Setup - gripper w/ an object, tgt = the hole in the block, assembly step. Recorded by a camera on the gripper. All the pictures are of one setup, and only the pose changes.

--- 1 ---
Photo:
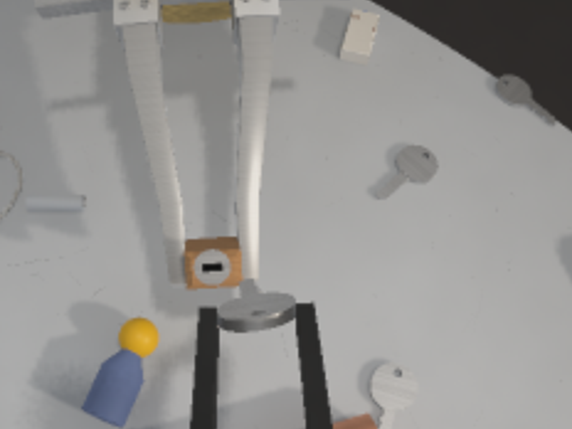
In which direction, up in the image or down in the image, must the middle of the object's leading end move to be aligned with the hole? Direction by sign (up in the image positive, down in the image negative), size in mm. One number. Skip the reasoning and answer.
0.5
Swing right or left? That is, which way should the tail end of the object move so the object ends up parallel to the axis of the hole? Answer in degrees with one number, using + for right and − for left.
0
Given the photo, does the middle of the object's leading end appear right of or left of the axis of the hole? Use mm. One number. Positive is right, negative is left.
11.3
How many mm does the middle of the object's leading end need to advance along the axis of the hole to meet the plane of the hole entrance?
Can't tell exactly from nearly end-on: probably 9 to 32 mm. A side view would help.

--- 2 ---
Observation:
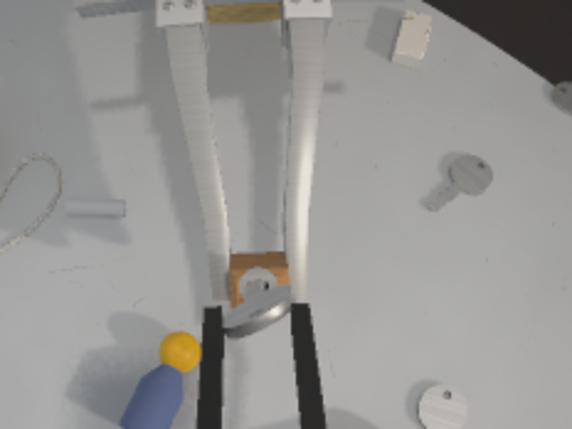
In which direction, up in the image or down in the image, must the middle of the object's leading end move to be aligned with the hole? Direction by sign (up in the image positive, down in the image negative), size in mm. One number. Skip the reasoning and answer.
-2.6
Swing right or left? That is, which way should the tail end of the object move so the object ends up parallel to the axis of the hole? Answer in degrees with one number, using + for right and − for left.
0
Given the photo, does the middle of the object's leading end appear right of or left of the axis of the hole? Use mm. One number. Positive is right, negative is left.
-0.5
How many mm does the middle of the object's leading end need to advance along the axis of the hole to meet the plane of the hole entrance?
Can't tell exactly from nearly end-on: probably 0 to 18 mm. A side view would help.

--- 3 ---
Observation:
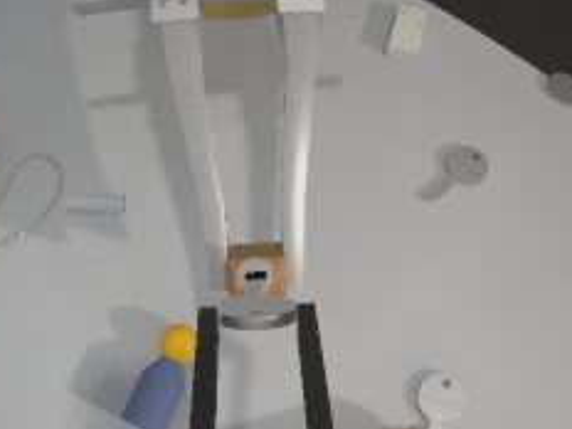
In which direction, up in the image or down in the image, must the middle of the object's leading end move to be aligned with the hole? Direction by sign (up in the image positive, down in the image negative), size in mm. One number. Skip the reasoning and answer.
0.1
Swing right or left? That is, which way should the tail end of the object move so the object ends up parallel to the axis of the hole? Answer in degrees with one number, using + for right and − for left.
0
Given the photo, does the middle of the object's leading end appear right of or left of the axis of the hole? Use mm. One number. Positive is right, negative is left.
-0.1
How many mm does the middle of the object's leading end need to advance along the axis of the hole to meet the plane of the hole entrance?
Can't tell exactly from nearly end-on: probably 0 to 22 mm. A side view would help.

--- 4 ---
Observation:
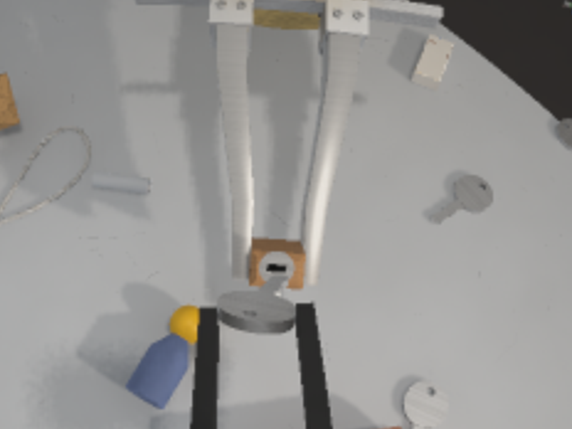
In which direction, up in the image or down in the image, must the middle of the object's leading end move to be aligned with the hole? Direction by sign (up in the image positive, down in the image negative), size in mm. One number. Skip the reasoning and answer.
-3.4
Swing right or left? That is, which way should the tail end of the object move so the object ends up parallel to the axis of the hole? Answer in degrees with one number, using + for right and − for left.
16
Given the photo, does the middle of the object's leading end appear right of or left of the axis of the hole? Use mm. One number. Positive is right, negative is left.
0.8
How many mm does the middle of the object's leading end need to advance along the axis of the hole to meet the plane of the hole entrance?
Can't tell exactly from nearly end-on: probably 19 to 43 mm. A side view would help.

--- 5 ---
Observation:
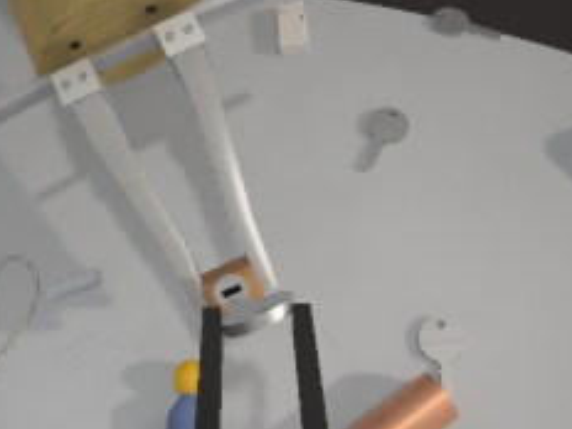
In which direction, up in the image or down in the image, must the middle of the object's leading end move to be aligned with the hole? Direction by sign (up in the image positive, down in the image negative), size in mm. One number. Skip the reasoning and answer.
-2.2
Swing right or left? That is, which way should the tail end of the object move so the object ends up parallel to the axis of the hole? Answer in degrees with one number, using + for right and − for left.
-9
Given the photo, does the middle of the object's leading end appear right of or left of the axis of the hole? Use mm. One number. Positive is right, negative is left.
-0.9
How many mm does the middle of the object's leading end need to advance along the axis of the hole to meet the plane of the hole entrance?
Can't tell exactly from nearly end-on: probably 17 to 41 mm. A side view would help.

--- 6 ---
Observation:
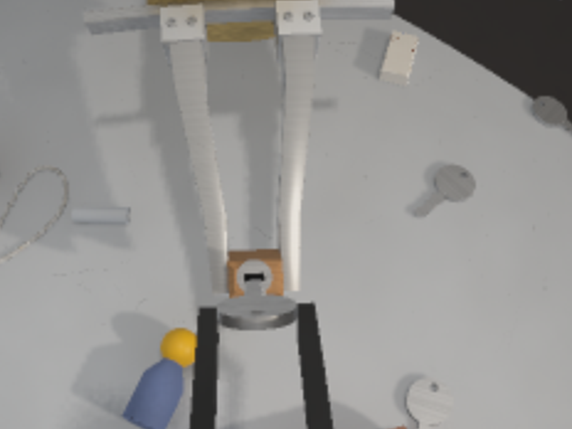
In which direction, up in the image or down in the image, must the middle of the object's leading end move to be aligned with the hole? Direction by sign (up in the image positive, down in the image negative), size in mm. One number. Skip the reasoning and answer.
-2.8
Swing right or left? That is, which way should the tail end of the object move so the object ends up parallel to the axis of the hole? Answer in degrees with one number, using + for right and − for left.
0
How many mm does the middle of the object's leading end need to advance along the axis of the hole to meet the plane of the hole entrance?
Can't tell exactly from nearly end-on: probably 13 to 37 mm. A side view would help.

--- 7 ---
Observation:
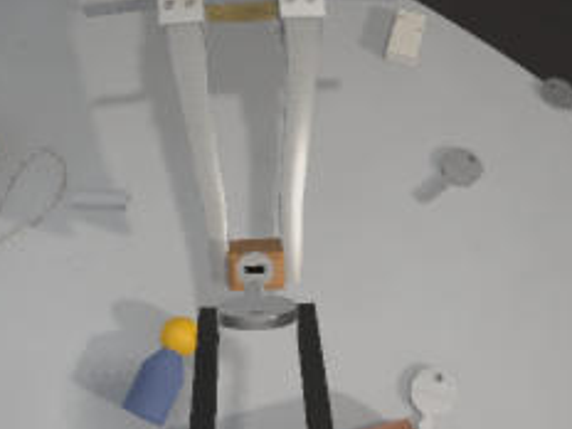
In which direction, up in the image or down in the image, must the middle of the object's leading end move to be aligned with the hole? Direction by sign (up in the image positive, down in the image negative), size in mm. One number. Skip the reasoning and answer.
0.0
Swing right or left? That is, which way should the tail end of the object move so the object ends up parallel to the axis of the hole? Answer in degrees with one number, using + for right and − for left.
0
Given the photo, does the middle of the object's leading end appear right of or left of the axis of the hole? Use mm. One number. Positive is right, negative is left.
0.0
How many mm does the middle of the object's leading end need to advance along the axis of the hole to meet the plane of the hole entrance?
Can't tell exactly from nearly end-on: probably 8 to 31 mm. A side view would help.

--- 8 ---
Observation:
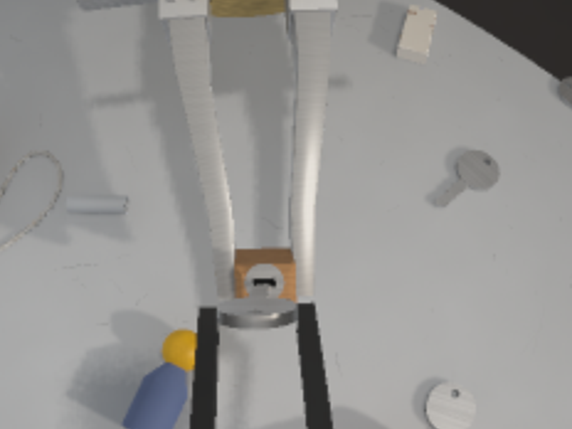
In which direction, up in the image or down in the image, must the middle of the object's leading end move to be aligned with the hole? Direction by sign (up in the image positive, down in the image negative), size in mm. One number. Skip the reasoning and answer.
1.2
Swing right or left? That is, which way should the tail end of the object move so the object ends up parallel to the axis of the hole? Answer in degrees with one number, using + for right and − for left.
5
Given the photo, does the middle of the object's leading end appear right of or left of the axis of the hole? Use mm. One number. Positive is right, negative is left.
0.1
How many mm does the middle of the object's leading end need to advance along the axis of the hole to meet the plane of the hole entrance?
Can't tell exactly from nearly end-on: probably 0 to 14 mm. A side view would help.
